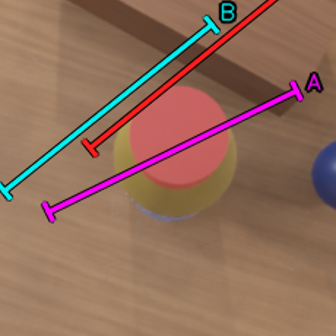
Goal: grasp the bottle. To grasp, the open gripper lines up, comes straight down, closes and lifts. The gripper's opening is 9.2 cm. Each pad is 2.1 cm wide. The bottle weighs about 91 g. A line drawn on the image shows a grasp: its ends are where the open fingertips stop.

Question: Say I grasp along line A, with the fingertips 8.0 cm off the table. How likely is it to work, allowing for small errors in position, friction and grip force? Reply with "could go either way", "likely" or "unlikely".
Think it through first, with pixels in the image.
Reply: Open fingertips: [48, 211] and [296, 90]
Way in: clear.
The fingers overlap it by 2.3 cm from their tips.
Width at the pads: 3.3 cm
Once gripped, the pads press on it about 30° from head-on.
Weight: about 91 g
Center of mass: [172, 166], 0.0 cm horizontally from the middle of where it's gripped
The pads can hold that.
Answer: likely
